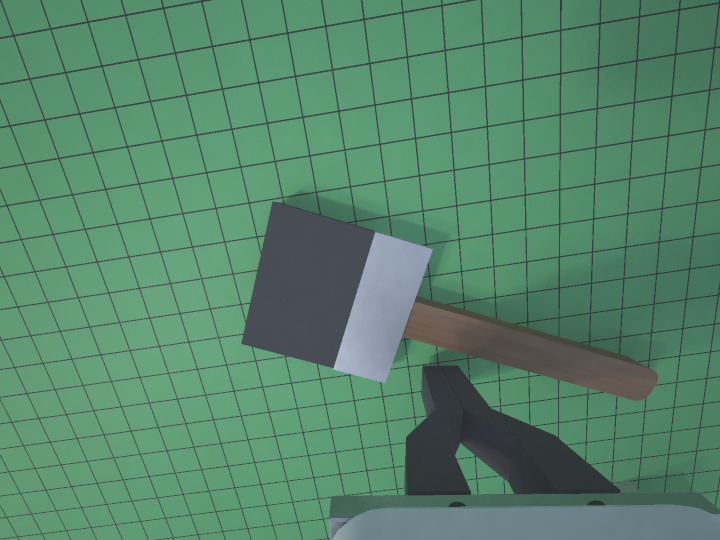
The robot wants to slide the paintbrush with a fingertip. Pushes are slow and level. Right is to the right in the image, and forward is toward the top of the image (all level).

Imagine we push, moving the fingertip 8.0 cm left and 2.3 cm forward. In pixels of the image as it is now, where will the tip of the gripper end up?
(279, 339)

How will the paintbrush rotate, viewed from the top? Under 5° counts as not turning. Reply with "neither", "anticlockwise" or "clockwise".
clockwise

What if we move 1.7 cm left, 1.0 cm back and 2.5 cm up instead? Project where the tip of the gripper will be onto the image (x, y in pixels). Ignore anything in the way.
(414, 436)

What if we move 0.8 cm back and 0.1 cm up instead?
(438, 395)

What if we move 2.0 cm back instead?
(436, 414)
